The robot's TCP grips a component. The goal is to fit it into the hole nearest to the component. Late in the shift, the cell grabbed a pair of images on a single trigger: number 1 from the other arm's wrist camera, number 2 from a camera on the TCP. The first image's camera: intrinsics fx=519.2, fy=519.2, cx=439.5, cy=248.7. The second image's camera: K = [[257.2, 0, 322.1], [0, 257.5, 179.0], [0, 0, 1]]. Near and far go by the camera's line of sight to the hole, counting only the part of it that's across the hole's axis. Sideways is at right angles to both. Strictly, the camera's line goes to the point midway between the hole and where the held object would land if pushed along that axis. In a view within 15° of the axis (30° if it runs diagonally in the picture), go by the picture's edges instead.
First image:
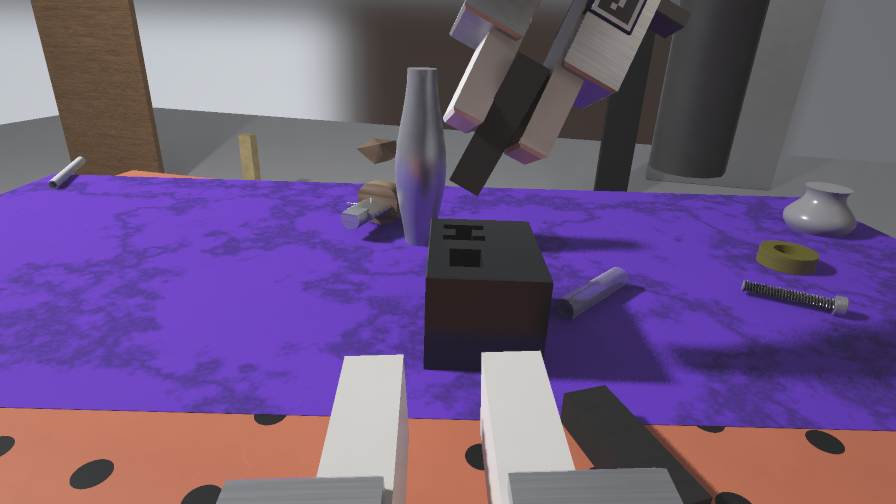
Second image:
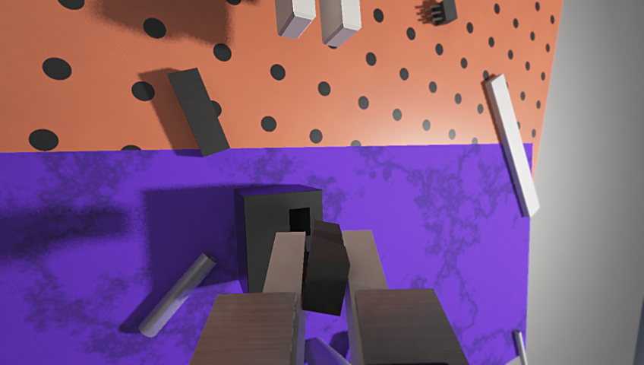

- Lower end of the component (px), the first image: [466, 183]
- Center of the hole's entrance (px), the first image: [465, 257]
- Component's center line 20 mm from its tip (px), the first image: [494, 134]
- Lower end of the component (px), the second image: [324, 238]
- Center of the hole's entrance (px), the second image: [300, 222]
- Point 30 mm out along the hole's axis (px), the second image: [323, 236]
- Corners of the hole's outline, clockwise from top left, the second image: [288, 209], [309, 207], [310, 235], [290, 238]
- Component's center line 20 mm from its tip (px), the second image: [324, 253]
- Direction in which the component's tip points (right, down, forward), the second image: [0.00, -0.07, 1.00]
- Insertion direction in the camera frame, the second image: [-0.44, -0.06, 0.90]
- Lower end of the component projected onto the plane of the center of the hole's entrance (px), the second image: [301, 224]
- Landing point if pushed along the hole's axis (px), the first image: [462, 256]

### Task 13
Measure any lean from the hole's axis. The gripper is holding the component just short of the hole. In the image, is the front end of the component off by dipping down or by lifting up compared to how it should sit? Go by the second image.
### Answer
up

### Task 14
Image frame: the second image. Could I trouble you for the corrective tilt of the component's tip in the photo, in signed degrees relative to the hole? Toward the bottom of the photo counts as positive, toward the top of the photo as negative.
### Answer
+14°

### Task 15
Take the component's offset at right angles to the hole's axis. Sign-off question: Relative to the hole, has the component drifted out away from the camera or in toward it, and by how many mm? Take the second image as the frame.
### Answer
Out away from the camera, 2 mm

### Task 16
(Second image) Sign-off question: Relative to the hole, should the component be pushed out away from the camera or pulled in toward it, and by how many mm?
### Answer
In toward the camera, 2 mm

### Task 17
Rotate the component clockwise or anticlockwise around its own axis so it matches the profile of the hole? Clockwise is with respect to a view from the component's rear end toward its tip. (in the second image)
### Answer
Anticlockwise

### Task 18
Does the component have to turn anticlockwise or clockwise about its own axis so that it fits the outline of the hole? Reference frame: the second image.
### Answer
Anticlockwise

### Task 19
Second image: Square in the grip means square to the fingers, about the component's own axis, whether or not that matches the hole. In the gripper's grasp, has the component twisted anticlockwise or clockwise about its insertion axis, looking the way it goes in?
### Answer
Clockwise

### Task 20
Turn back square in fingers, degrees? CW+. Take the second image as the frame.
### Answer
-12°

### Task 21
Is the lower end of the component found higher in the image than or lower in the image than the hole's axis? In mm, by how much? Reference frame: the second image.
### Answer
0 mm

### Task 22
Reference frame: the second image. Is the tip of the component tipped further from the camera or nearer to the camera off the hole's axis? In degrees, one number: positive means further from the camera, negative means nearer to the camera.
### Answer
+22
